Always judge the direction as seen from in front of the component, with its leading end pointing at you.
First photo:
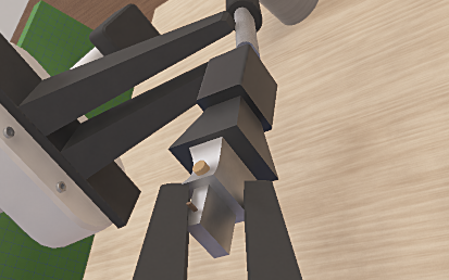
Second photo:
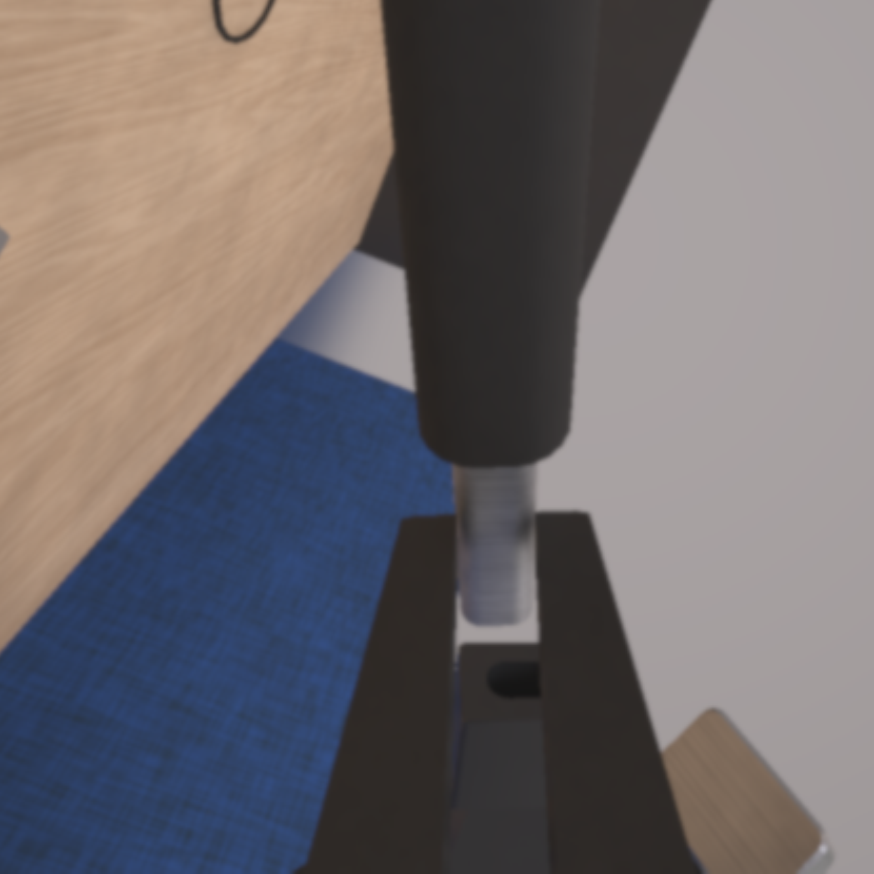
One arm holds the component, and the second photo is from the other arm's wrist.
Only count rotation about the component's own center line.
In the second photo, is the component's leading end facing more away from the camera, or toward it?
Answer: toward

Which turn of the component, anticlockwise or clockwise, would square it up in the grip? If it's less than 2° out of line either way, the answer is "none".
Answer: anticlockwise
